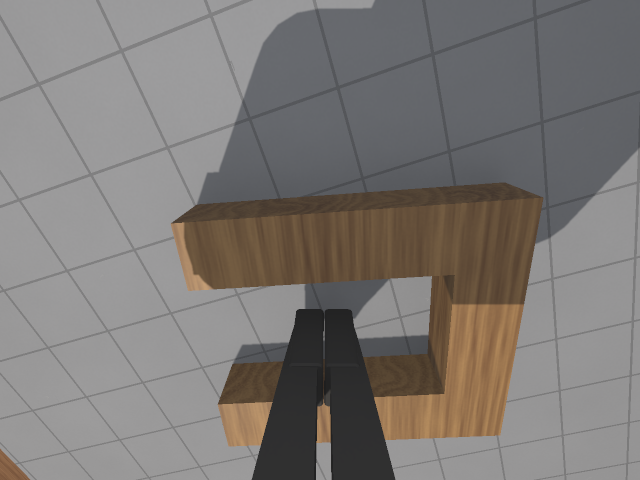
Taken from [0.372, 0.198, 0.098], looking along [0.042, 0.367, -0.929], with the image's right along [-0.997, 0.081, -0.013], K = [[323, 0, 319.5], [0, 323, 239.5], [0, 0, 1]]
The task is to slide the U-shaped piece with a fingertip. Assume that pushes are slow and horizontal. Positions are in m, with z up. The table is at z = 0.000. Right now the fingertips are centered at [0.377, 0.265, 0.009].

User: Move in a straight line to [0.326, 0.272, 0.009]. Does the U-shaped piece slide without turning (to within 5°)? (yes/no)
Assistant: yes
